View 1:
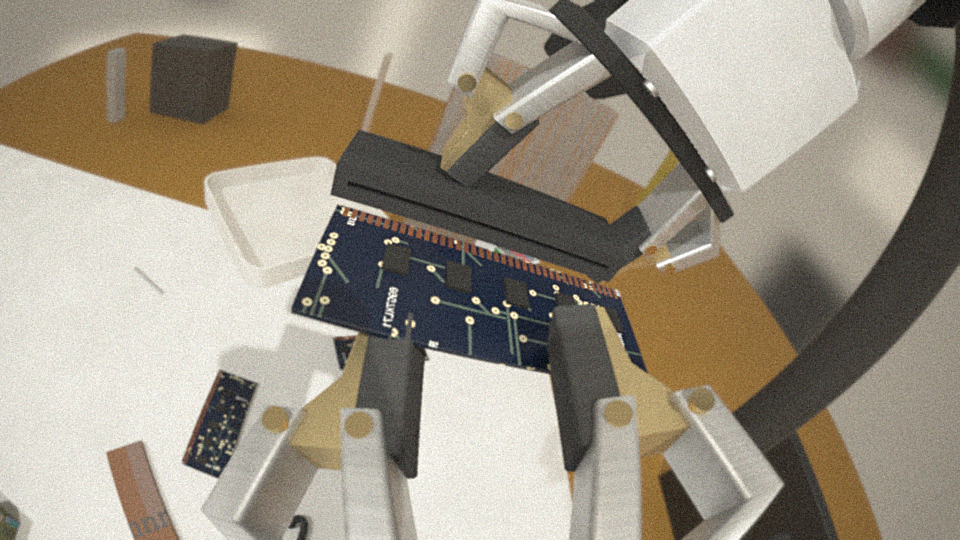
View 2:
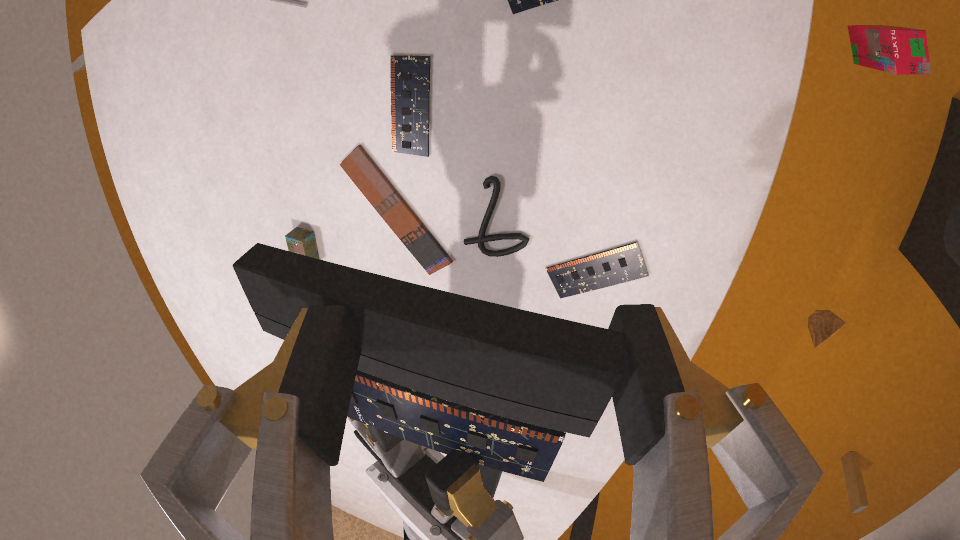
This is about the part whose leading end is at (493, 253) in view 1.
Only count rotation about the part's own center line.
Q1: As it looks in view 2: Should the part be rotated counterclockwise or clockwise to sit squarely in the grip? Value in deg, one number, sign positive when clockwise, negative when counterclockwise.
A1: 25
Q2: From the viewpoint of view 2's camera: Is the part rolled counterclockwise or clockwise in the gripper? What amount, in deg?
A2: counterclockwise, 25°
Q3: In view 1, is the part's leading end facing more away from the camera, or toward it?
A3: away
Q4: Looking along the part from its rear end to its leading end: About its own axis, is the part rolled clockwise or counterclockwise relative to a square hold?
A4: clockwise
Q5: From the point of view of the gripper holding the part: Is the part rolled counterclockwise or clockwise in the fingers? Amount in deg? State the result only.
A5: clockwise, 25°
